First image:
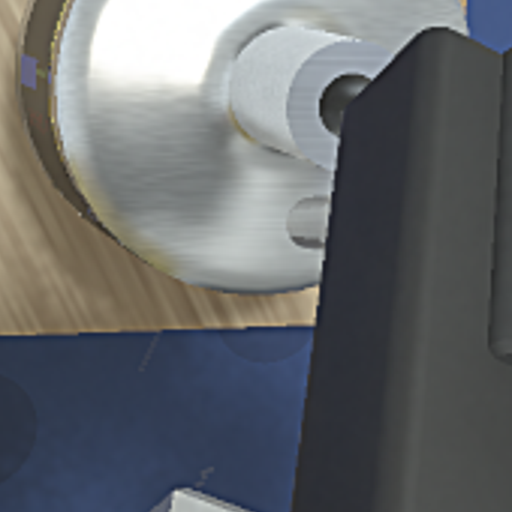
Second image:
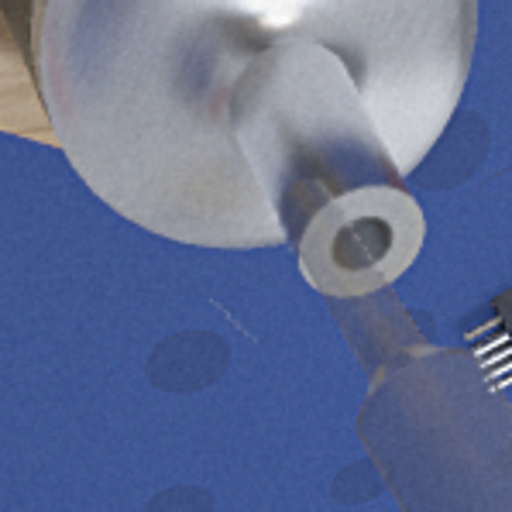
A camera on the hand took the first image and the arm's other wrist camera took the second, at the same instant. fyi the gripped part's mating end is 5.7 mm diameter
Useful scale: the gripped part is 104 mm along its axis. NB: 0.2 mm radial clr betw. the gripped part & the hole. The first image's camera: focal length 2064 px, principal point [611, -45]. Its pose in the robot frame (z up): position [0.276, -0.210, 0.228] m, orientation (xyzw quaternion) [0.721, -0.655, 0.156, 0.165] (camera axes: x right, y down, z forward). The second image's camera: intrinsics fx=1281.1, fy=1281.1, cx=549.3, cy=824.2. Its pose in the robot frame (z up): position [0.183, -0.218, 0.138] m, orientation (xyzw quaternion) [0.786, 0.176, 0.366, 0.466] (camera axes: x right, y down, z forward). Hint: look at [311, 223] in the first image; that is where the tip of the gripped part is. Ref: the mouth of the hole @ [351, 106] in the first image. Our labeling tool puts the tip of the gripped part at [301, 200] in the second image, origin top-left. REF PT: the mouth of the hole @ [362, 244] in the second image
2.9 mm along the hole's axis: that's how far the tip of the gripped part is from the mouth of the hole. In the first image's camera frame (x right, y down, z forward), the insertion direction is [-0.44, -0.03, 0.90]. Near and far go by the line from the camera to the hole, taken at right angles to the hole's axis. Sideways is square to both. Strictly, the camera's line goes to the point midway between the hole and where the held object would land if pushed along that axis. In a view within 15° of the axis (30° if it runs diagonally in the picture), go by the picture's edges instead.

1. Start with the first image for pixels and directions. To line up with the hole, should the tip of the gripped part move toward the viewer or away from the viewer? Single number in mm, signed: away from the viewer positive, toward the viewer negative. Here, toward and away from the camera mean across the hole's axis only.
0.4
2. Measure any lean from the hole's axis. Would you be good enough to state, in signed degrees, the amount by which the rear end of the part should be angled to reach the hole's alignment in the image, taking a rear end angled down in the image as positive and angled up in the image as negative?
+9°
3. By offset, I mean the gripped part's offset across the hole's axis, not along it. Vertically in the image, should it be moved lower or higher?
Higher
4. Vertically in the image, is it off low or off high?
Low
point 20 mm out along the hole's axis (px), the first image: [431, 130]
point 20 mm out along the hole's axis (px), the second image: [447, 412]
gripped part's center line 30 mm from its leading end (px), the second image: [478, 495]
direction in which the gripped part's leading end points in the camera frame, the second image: [-0.50, -0.85, 0.16]
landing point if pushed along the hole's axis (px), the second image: [289, 175]
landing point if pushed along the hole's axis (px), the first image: [301, 218]
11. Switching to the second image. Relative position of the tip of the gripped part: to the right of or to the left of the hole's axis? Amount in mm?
left, 3.0 mm
